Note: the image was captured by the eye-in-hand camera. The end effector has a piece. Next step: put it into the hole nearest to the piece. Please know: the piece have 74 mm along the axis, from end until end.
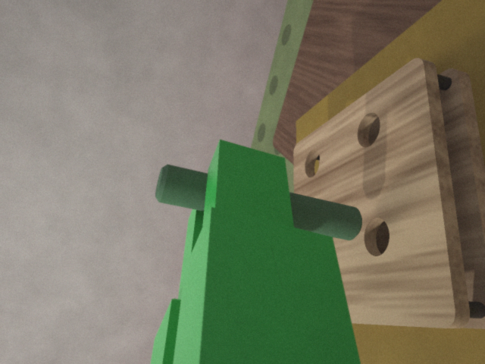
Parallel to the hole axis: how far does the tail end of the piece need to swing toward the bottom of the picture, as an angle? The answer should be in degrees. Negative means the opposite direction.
+5
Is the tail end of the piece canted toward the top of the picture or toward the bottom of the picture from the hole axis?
up
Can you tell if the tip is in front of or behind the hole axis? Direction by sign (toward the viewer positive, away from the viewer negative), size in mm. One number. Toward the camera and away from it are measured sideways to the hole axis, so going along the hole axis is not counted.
-3.3
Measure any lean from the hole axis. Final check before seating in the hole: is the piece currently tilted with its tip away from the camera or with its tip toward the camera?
It is tilted with its tip 3° toward the camera.
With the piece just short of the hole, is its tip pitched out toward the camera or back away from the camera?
Out toward the camera
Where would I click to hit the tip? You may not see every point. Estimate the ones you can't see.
(354, 224)
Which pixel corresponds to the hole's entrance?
(376, 236)
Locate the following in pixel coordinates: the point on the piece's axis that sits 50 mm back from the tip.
(228, 197)
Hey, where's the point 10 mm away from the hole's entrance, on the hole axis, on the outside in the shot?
(353, 234)
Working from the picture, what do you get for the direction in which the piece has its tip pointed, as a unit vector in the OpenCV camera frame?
[0.94, 0.22, 0.28]
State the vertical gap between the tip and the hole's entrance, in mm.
7.7 mm
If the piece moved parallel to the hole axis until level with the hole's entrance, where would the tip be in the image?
(371, 226)
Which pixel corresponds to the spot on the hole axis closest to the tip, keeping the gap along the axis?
(359, 234)
